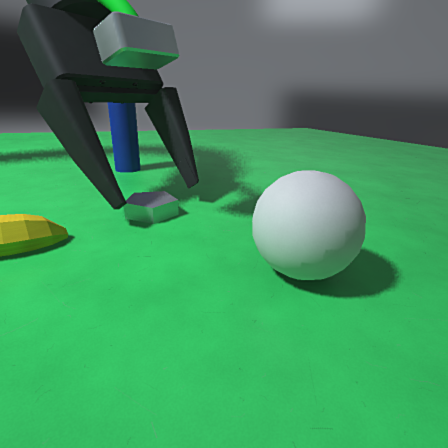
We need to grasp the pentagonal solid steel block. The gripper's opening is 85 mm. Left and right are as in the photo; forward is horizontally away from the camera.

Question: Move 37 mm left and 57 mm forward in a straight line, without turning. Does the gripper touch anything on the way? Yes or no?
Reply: No
